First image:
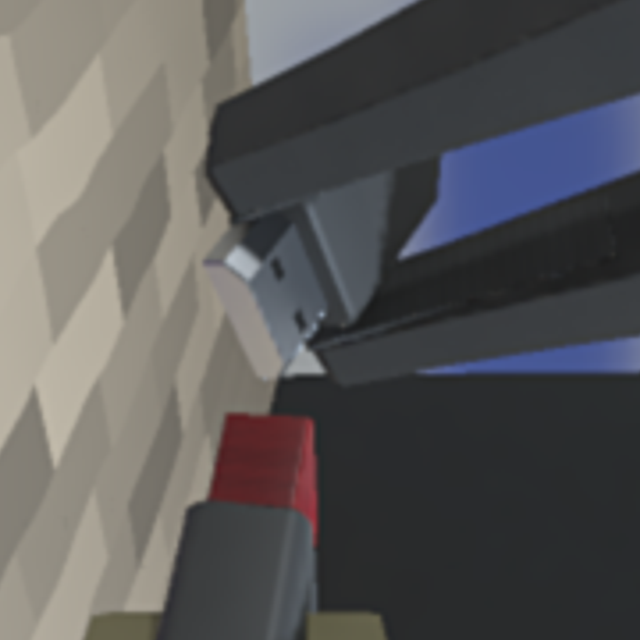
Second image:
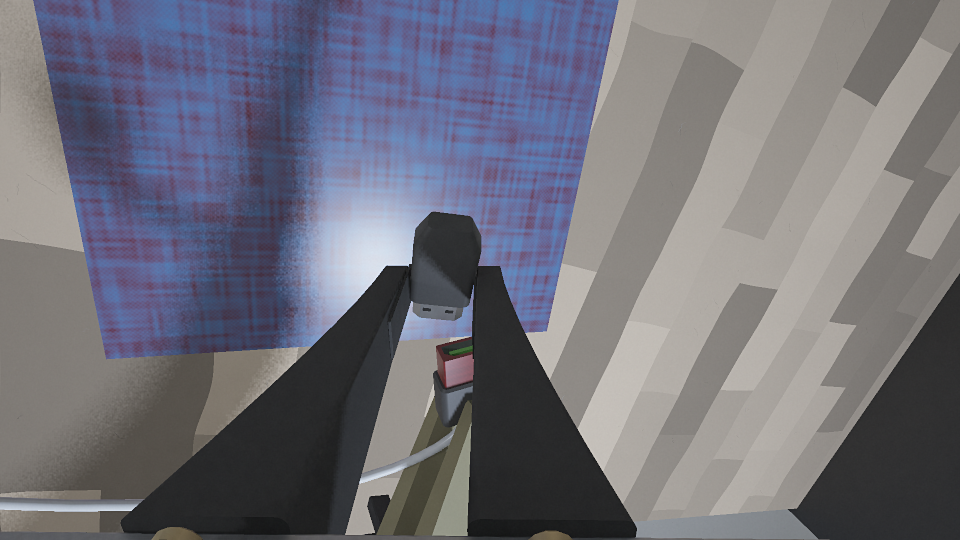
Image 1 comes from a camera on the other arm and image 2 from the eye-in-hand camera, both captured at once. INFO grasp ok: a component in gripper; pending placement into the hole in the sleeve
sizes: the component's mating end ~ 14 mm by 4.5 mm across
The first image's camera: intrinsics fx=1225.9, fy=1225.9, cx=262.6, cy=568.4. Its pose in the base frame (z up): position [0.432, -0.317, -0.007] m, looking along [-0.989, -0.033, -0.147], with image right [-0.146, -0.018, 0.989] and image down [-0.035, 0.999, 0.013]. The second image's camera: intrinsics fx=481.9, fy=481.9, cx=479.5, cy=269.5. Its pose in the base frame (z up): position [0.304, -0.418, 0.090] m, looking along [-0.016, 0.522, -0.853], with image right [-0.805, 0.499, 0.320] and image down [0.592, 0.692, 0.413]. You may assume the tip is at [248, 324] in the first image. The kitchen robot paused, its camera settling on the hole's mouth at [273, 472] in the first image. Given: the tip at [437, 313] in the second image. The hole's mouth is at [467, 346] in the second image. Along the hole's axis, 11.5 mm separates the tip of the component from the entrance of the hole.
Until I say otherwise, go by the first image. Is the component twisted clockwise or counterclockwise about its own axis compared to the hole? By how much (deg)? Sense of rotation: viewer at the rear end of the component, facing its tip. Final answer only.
21° clockwise
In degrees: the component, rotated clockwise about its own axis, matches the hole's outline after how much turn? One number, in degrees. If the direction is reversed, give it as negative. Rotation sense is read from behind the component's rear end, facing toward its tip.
-21
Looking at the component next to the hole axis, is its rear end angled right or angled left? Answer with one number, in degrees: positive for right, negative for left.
20
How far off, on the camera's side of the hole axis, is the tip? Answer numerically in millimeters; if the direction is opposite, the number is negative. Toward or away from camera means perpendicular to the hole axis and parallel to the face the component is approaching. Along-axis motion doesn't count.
6.6
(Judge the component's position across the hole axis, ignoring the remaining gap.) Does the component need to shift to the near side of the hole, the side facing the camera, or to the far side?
far
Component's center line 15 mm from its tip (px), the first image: [321, 226]
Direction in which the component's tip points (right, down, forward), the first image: [-0.49, 0.74, -0.47]
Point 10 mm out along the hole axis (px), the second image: [466, 318]
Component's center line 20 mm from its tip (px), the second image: [444, 266]
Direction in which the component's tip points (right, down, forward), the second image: [-0.15, 0.66, 0.73]
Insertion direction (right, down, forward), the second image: [0.01, 0.86, 0.50]
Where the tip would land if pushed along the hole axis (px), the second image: [439, 345]
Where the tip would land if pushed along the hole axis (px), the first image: [227, 420]
